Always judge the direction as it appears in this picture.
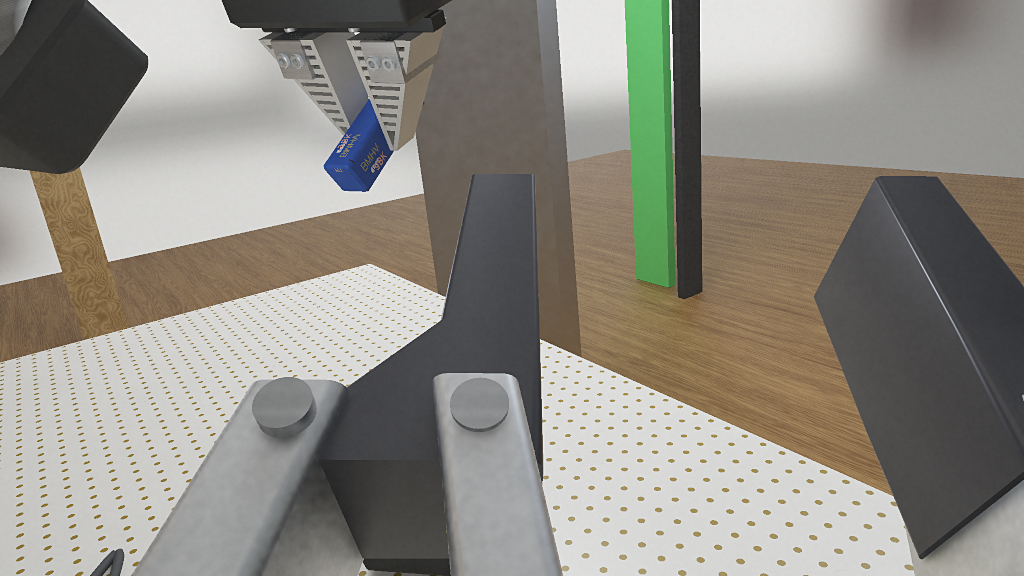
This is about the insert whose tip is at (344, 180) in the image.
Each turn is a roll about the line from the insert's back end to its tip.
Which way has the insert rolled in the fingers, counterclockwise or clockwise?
Counterclockwise
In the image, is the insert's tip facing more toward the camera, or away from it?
Toward
